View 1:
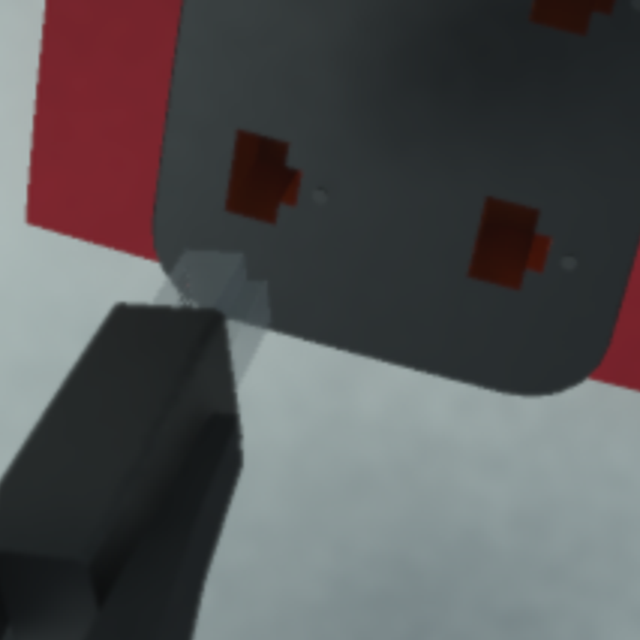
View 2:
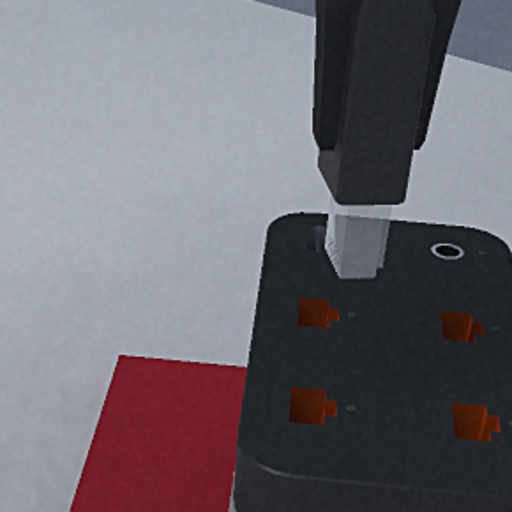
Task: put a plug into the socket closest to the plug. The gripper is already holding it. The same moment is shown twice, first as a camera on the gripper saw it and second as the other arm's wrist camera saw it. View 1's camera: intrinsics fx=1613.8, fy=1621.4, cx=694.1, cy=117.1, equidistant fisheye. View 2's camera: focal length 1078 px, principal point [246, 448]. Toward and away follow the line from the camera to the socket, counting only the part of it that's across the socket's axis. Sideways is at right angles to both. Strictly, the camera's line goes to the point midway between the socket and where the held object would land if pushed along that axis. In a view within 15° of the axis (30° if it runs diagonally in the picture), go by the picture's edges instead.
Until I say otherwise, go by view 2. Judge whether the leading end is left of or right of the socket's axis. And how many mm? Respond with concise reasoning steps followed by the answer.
Leading end at [349, 262], socket at [307, 405]
Gap along the axis ≈ 31.1 mm
Pushed straight in, it lands at [330, 401]
Its miss has a component of 22.3 px right
Scale that way ≈ 5.05 px/mm
Offset = 22.3 / 5.05 = 4.4 mm
So: Right, 4.4 mm

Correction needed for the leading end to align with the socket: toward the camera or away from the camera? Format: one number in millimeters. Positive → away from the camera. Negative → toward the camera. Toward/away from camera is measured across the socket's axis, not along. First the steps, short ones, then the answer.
View 2: leading end at [349, 262], socket at [307, 405]
View 1: leading end at [221, 297], socket at [256, 177]
Let g be the gap along the axis, d the offset away from view 2's camera, and s the offset to the right in view 2
s ≈ 4.4 mm
In view 2 it looks 26.6 mm out along the axis: 0.81 g + 0.59 d - 0.01 s = 26.6
In view 1 it looks 13.0 mm out along the axis: 0.52 g - 0.82 d - 0.25 s = 13.0
Solving: g = 31.1 mm, d = 2.5 mm
So: -2.5

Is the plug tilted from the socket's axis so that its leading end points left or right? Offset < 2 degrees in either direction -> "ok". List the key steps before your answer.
Leading end at [349, 262]
30 mm back along its center line: [371, 100]
If it were straight, that would be at [371, 100]
The difference has a component of 0.0 px right
At about 6.12 px/mm, that's 0.0 / 6.12 = 0.0 mm
Its tail end leans asin(0.0 / 30) = 0° that way
So: ok

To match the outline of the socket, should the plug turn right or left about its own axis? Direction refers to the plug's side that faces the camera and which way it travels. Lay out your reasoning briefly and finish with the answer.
Across its leading end, its midline runs from [325, 263] to [372, 262]
Matched to the socket, that would run from [325, 260] to [373, 265]
So it's rolled about 14° right
So: Left
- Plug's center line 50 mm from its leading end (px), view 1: [57, 597]
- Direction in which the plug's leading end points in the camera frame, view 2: [-0.06, 0.78, 0.62]
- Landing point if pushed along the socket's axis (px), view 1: [293, 171]
